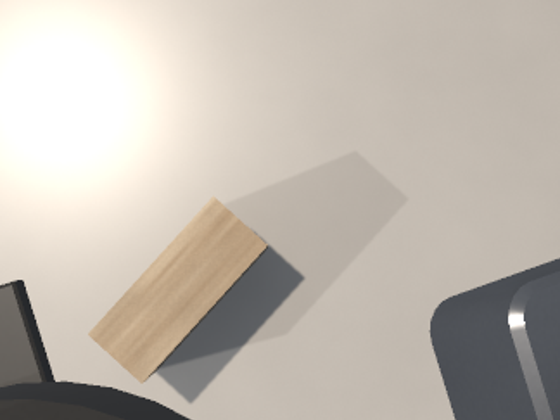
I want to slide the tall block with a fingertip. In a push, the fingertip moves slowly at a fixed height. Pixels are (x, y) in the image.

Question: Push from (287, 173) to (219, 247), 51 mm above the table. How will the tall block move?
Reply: It slides along with almost no turn.
